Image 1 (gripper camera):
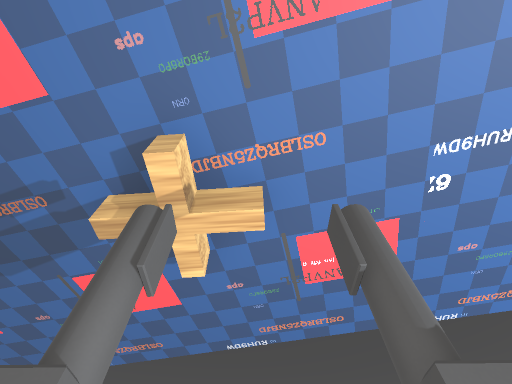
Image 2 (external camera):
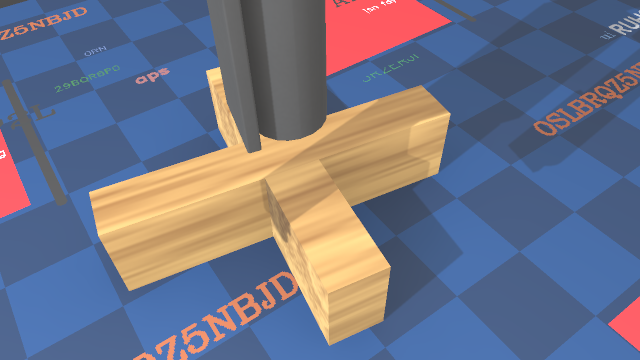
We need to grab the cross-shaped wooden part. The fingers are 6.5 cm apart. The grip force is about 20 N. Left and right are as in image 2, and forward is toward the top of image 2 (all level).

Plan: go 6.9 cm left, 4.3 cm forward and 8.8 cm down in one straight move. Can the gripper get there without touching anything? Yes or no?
No
